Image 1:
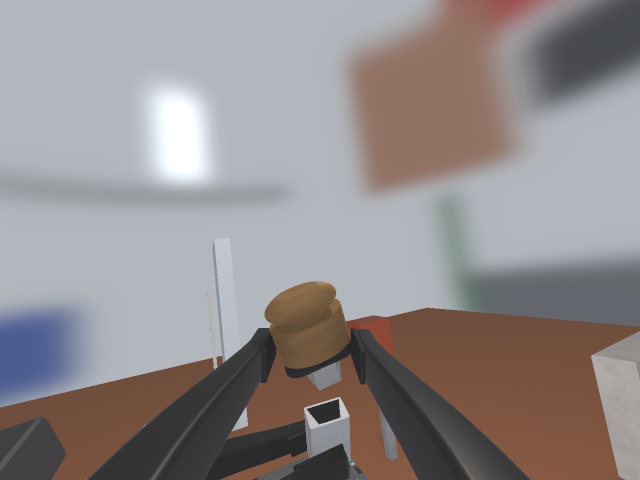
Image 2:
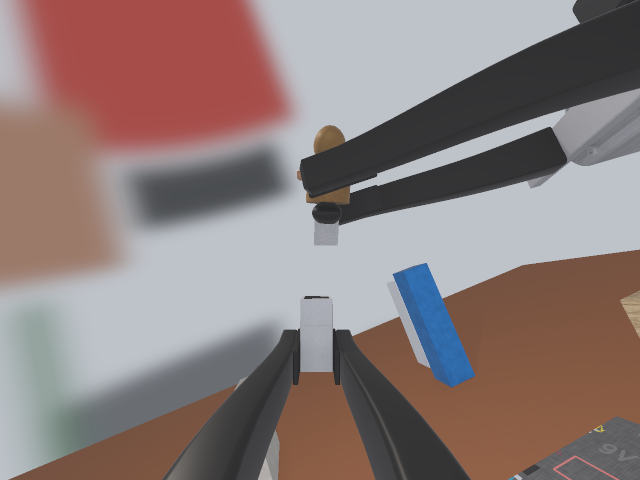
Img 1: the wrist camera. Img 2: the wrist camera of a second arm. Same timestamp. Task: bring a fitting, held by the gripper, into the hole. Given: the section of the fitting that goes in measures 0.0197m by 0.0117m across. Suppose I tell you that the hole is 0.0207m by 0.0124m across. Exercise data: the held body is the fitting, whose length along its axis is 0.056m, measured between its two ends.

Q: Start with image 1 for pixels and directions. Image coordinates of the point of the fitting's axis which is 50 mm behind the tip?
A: [300, 300]
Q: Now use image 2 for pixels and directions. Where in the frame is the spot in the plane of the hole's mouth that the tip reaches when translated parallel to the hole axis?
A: [326, 297]
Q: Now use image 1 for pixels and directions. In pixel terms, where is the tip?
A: [327, 377]
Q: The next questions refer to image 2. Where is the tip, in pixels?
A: [326, 243]
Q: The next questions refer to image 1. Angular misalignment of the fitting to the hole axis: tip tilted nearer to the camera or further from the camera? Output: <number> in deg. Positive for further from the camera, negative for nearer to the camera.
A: +6
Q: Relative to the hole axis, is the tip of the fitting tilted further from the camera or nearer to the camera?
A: further
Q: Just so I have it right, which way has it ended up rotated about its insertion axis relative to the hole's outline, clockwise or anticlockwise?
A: Clockwise
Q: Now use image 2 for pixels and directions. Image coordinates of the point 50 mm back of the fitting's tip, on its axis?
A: [329, 143]
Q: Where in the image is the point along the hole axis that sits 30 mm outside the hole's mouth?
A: [316, 238]
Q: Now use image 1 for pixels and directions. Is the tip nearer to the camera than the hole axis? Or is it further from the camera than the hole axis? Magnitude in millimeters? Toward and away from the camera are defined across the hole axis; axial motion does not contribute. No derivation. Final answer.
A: nearer, 5 mm
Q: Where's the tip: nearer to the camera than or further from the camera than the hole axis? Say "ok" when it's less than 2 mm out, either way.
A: nearer
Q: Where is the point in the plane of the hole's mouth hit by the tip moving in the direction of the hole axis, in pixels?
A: [329, 419]
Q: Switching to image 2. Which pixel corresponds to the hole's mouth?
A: [316, 297]
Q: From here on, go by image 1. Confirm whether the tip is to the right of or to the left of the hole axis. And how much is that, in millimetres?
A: right, 2 mm
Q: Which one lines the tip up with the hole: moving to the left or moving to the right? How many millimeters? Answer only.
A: left, 2 mm
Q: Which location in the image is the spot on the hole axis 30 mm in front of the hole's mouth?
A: [323, 367]
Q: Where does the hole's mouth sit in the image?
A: [326, 412]
